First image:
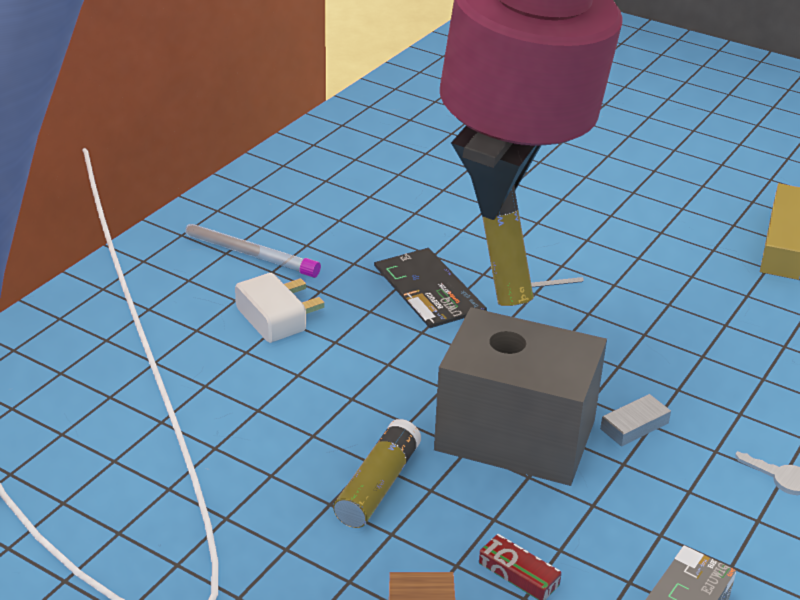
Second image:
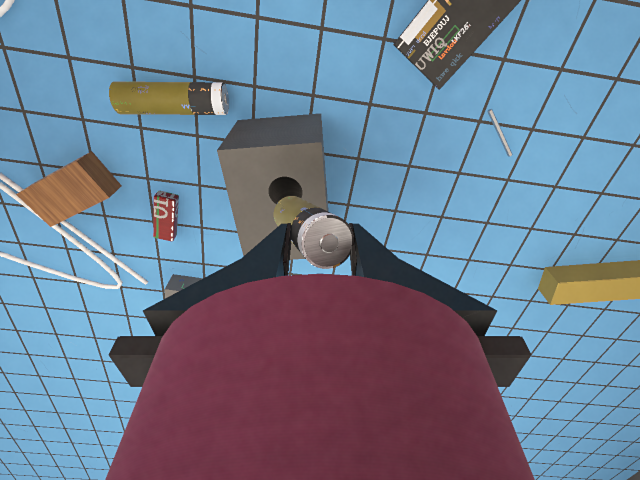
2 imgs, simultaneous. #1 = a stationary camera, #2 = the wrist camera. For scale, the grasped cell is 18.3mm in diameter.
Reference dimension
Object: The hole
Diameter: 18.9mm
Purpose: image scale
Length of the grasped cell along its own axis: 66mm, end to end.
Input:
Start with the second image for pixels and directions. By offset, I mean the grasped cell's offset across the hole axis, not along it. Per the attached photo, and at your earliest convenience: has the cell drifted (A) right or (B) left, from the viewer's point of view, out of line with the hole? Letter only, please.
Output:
A
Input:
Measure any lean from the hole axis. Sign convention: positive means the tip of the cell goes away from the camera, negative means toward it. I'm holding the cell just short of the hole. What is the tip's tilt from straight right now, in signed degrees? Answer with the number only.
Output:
24
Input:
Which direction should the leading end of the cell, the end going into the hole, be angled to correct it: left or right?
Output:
right
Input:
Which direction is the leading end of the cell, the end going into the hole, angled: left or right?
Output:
left
